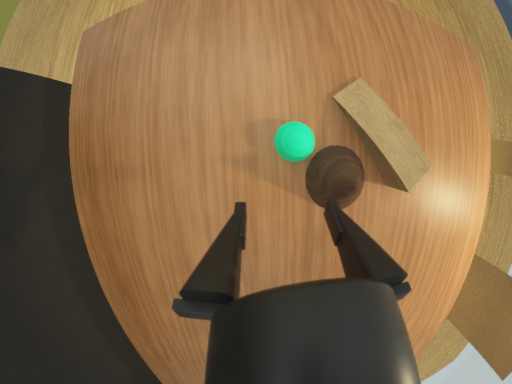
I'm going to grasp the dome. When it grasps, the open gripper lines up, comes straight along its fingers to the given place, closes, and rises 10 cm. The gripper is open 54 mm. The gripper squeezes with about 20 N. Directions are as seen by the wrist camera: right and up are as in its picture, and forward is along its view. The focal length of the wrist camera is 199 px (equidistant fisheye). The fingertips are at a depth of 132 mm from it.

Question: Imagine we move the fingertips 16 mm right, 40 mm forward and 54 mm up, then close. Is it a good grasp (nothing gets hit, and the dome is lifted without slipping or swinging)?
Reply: No
